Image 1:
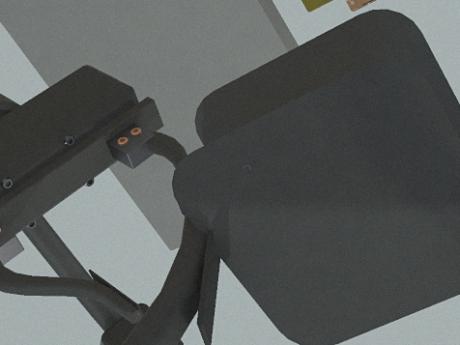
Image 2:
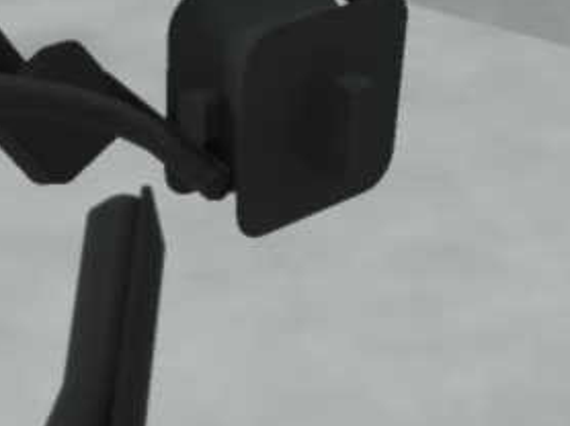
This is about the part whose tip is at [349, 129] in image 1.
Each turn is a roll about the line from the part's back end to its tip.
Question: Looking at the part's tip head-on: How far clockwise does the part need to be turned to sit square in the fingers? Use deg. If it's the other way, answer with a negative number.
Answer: -29
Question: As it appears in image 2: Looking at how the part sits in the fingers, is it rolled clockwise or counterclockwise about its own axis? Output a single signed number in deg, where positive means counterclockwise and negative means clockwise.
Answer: -29
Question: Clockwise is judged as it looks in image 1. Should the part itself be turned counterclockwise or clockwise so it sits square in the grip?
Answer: Clockwise
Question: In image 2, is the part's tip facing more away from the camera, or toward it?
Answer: Toward
